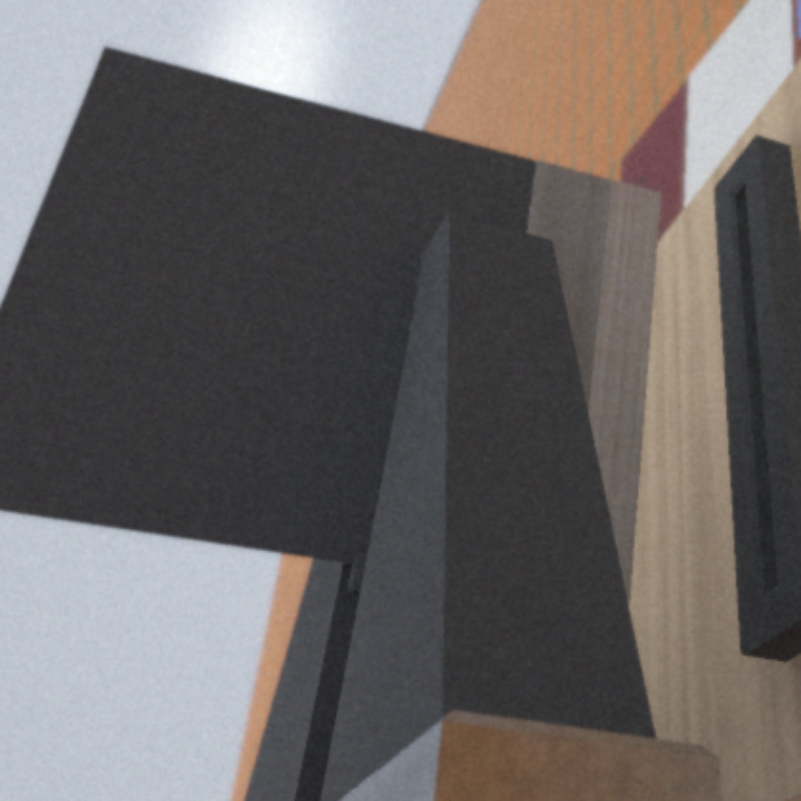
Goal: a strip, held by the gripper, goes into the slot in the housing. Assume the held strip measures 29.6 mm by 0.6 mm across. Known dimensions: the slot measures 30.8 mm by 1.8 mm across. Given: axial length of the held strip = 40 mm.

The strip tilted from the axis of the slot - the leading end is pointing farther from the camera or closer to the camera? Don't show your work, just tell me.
closer
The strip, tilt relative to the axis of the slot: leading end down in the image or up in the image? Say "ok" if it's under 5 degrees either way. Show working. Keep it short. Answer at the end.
Leading end at (645, 379)
30 mm back along its center line: (201, 284)
If it were straight, that would be at (203, 275)
The difference has a component of 9.9 px down in the image
At about 16.55 px/mm, that's 9.9 / 16.55 = 0.6 mm
Its back end leans asin(0.6 / 30) = 1° that way, so its leading end points up in the image
Answer: ok
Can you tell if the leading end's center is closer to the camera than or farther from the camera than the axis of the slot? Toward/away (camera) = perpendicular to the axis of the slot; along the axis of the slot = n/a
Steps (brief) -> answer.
Leading end at (645, 379), slot at (750, 361)
Gap along the axis ≈ 5.6 mm
Pushed straight in, it lands at (716, 396)
Its miss has a component of 25.9 px farther from the camera
Scale that way ≈ 6.23 px/mm
Offset = 25.9 / 6.23 = 4.2 mm
Answer: farther
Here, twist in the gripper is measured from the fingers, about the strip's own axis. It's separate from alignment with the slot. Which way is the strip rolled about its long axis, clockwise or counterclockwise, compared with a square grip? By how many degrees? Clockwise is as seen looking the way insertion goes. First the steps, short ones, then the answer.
Across its leading end, its midline runs from (629, 594) to (659, 202)
Square in the fingers, that would run from (646, 583) to (644, 220)
So it's rolled about 12° clockwise
Answer: clockwise, 12 degrees
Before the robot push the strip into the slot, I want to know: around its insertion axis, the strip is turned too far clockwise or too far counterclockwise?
Too far clockwise
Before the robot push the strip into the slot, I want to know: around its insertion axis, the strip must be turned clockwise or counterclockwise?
Counterclockwise
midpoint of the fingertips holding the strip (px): (462, 278)
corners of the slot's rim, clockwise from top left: (742, 181), (775, 583), (760, 594), (731, 194)
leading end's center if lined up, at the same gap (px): (677, 343)
